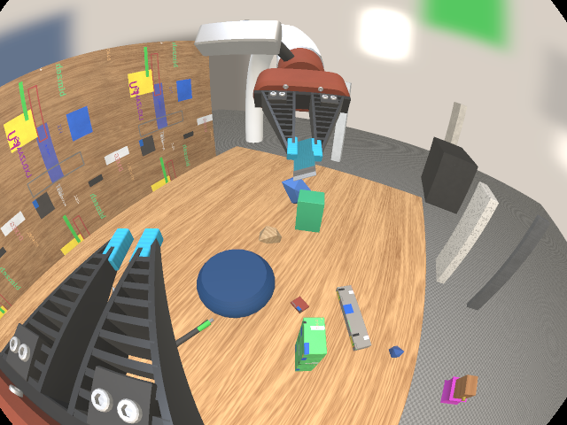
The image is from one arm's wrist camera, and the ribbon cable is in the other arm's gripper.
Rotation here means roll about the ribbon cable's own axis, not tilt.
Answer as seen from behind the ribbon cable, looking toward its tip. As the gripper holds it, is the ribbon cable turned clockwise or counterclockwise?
clockwise

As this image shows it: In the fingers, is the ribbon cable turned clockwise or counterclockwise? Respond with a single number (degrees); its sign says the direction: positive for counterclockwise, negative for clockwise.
+23

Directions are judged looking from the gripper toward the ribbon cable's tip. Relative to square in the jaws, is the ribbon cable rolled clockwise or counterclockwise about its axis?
clockwise
